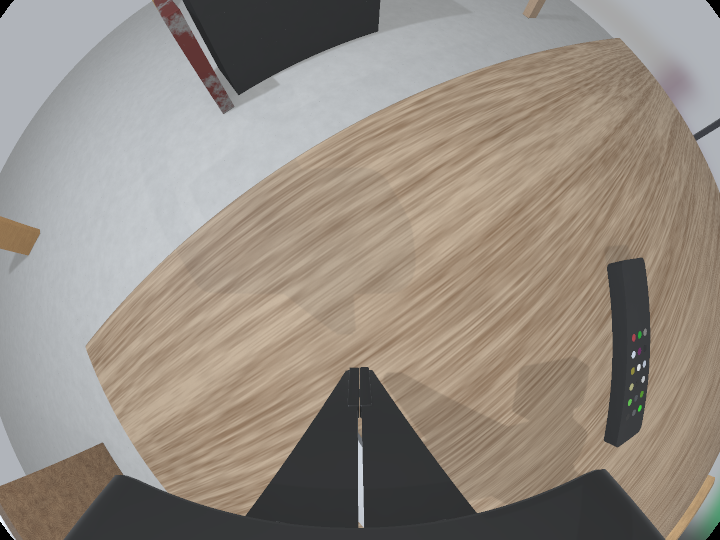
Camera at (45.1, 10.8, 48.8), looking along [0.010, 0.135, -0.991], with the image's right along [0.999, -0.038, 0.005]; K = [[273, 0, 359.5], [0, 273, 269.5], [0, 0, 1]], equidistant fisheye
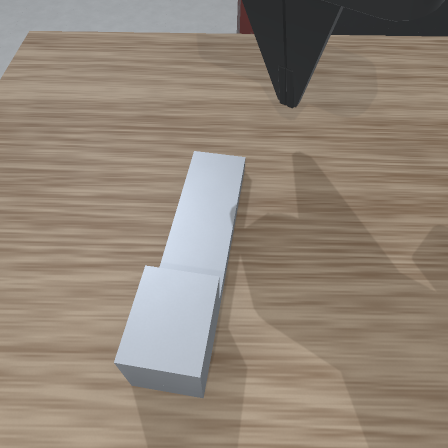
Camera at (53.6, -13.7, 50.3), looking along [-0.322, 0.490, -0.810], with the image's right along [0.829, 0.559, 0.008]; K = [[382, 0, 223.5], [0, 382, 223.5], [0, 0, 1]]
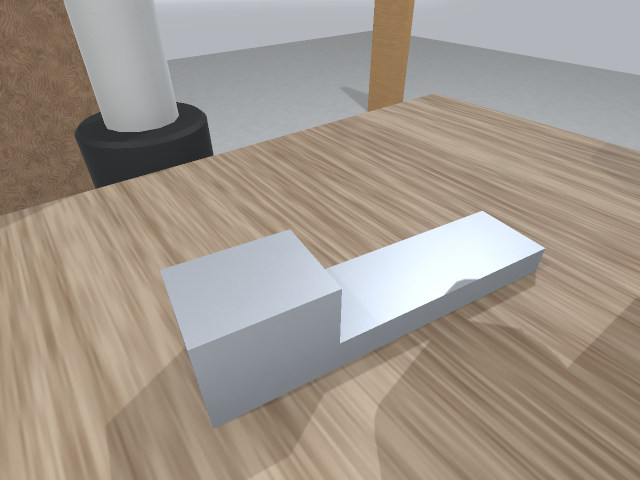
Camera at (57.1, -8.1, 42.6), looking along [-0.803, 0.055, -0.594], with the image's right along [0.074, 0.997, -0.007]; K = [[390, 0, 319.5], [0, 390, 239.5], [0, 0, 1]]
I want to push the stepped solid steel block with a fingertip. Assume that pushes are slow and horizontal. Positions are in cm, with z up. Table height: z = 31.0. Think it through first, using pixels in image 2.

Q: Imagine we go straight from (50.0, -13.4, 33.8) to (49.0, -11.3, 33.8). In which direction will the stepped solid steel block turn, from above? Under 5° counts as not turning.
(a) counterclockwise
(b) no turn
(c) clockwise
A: Center of mass: (190, 275)
Path: (147, 428) to (162, 367)
The line of the push goes through the center of mass.
That leaves almost no lever to turn it.
Answer: b
